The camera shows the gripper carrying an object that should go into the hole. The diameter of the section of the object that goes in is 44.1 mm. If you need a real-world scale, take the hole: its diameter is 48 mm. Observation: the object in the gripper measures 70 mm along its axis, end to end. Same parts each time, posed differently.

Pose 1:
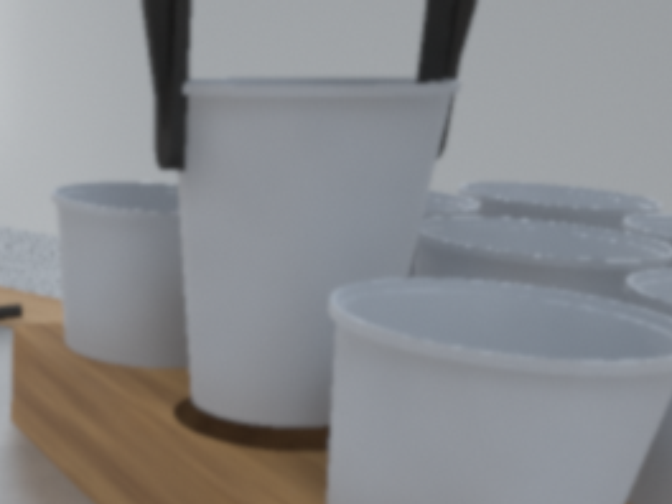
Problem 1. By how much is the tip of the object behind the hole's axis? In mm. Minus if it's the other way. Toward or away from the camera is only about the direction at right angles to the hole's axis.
-0.7

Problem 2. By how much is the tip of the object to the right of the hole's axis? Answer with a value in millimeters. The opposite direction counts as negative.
2.3
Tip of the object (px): (282, 398)
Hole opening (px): (270, 418)
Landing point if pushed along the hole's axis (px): (279, 420)
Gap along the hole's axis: 5.4 mm

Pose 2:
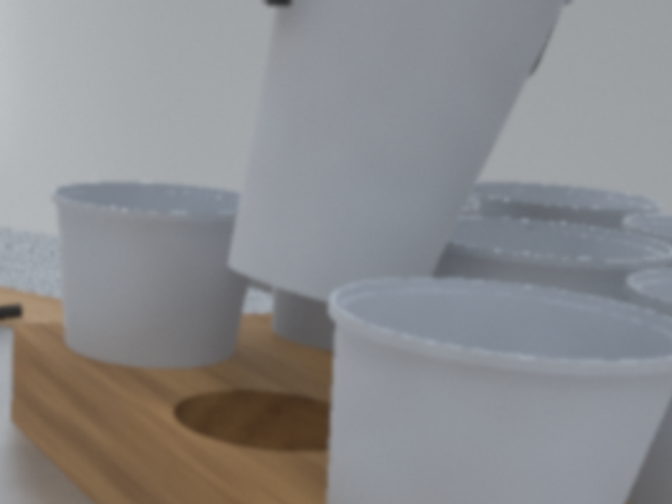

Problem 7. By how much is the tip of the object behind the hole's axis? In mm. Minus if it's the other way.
4.1

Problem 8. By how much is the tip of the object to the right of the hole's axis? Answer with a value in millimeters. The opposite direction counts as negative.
7.0
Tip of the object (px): (318, 289)
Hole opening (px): (270, 418)
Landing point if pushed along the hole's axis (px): (299, 416)
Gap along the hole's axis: 31.0 mm

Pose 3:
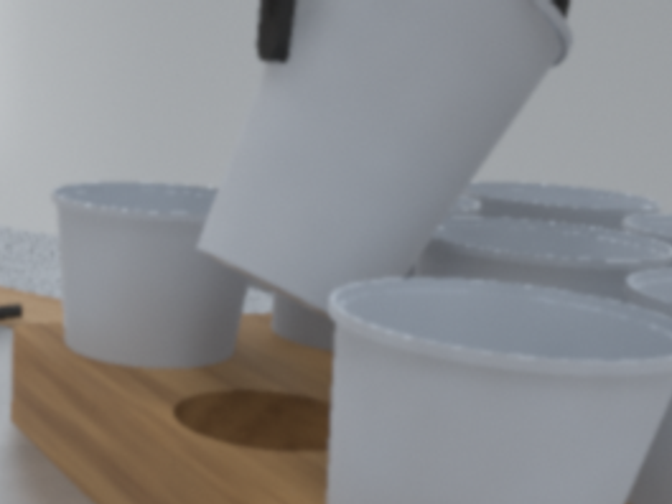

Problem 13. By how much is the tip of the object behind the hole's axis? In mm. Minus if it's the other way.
2.3

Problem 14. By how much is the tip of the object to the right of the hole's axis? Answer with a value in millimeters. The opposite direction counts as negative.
-1.8
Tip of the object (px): (280, 291)
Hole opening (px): (270, 418)
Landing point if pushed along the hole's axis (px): (263, 415)
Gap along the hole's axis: 30.1 mm

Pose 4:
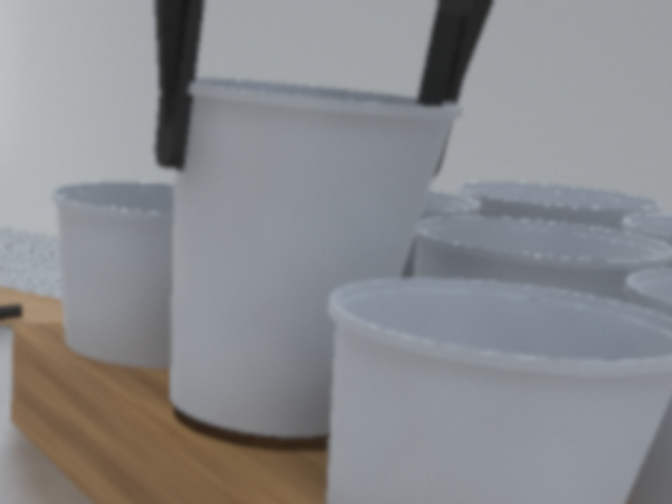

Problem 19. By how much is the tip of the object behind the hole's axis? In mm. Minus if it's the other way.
-1.4

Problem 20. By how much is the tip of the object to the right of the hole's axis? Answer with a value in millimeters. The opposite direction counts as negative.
-2.7
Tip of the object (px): (260, 405)
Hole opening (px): (270, 418)
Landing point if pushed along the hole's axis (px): (259, 419)
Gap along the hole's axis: 3.4 mm

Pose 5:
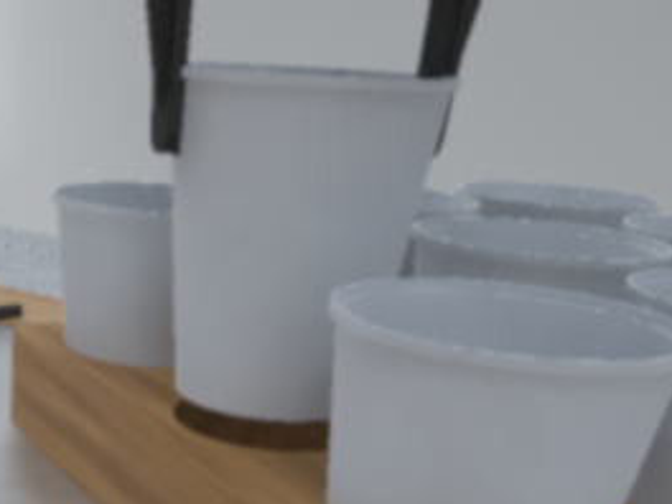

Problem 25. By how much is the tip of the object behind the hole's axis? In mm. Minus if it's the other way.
-2.4

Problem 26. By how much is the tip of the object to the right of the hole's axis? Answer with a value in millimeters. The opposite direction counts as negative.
-1.6
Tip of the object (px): (267, 391)
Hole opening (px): (270, 418)
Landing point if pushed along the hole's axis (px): (263, 420)
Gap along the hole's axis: 7.3 mm

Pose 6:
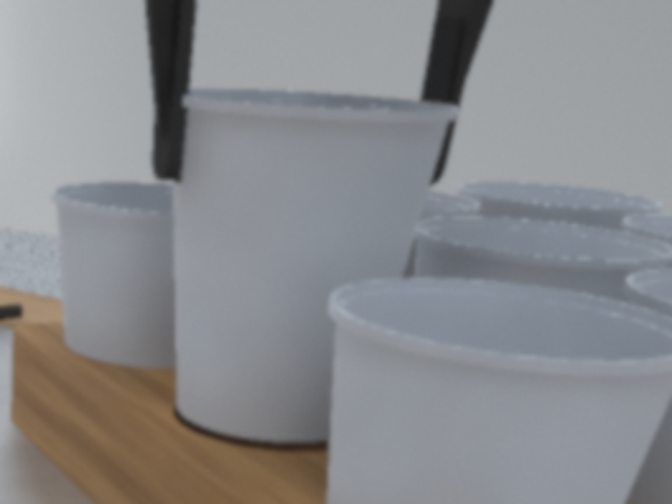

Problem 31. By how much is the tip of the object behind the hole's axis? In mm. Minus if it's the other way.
-0.5

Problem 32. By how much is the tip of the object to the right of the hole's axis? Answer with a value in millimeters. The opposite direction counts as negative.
-1.0
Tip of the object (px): (267, 411)
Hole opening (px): (270, 418)
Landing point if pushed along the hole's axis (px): (266, 418)
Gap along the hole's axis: 1.9 mm

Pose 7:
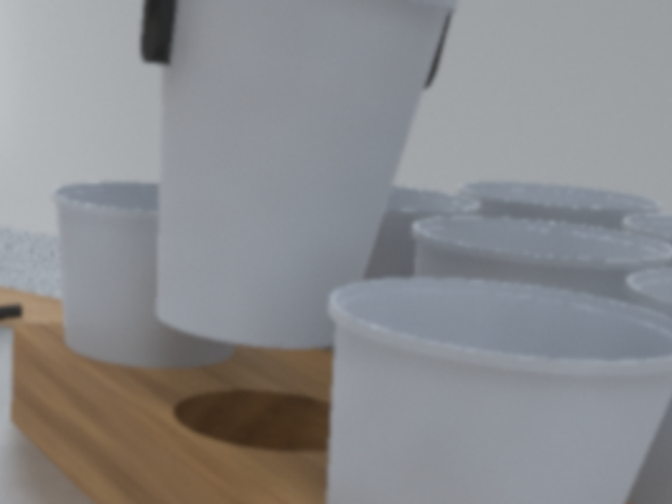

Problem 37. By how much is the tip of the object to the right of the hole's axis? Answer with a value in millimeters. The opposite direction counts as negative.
-7.8
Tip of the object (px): (249, 323)
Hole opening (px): (270, 418)
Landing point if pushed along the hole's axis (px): (238, 416)
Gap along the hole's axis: 22.7 mm
